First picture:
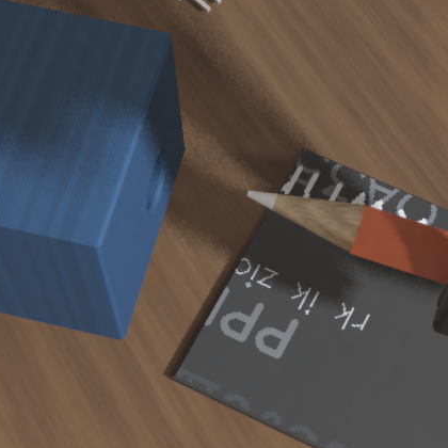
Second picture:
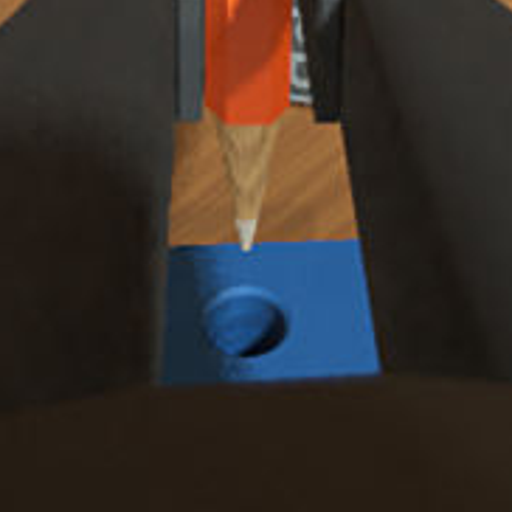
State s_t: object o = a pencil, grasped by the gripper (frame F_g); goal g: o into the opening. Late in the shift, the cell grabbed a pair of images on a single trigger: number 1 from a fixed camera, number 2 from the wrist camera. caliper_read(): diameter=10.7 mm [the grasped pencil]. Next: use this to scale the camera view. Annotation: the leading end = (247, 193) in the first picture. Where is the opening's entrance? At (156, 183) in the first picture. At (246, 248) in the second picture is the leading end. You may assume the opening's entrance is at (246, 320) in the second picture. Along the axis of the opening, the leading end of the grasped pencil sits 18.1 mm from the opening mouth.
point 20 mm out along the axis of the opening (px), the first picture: (258, 205)
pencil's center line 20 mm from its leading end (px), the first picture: (350, 226)
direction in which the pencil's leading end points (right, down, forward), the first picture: [-0.95, -0.31, 0.02]
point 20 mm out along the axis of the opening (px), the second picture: (240, 212)
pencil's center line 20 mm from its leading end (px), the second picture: (247, 115)
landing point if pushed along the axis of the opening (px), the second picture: (250, 347)
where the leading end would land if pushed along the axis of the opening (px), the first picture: (154, 173)

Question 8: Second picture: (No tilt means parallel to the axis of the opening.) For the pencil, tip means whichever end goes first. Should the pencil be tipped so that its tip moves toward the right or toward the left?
Its tip should move toward the right.

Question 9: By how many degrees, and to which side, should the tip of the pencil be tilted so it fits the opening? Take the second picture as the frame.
3° to the right

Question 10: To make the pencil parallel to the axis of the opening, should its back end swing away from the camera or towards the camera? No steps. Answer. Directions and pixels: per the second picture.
towards

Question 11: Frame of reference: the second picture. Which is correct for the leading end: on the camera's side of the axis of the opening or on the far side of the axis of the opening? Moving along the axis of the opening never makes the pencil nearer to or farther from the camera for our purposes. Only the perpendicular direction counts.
camera's side
